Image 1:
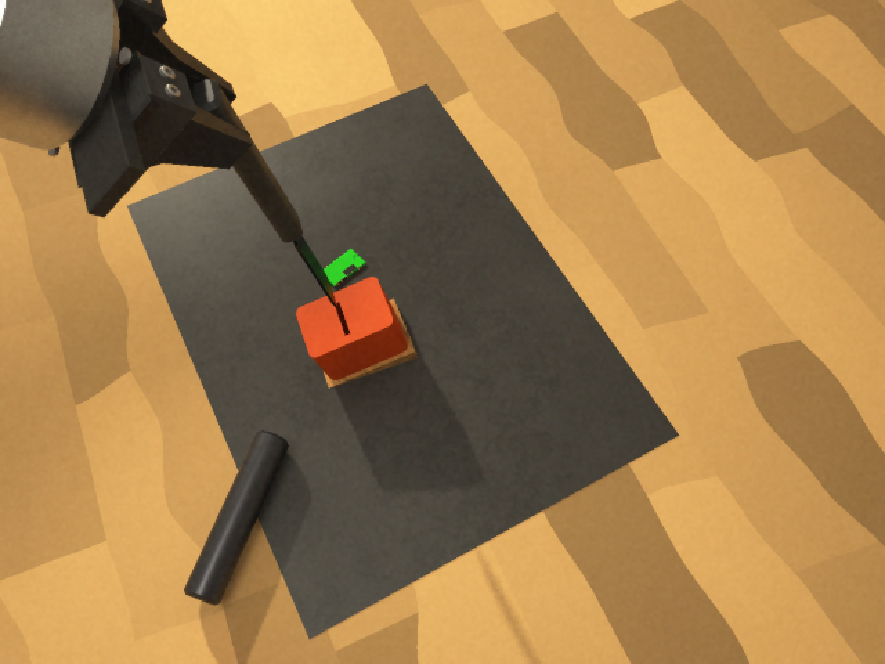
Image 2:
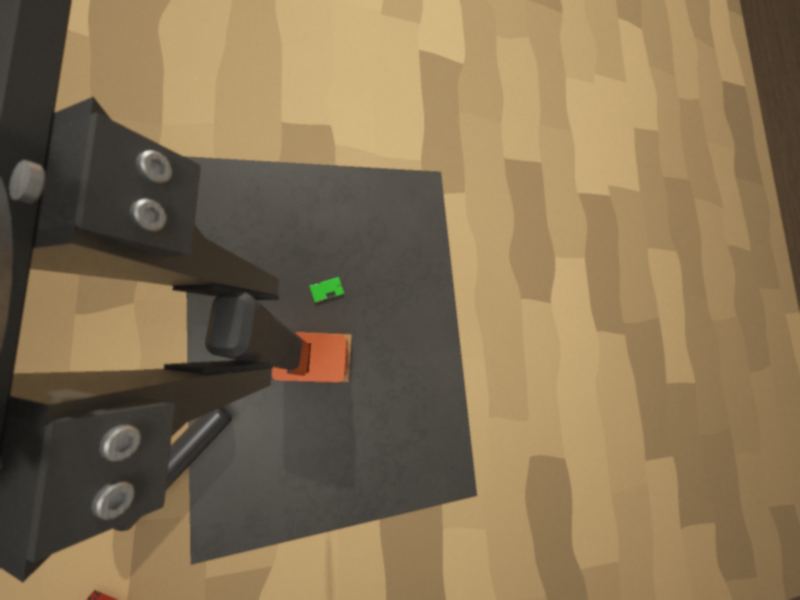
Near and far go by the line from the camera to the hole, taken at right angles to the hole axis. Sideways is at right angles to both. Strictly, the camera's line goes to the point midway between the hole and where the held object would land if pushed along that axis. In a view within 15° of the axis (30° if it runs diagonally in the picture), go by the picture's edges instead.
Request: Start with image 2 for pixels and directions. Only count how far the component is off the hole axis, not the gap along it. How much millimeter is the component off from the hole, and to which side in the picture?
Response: 4 mm to the right

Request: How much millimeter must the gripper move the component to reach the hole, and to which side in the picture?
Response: 4 mm to the left

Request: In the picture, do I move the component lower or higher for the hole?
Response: Move it higher in the picture.

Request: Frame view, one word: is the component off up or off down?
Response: down

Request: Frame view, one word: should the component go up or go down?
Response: up

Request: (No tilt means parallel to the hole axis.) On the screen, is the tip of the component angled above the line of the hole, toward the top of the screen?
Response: No

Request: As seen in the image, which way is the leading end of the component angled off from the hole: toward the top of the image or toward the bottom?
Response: bottom
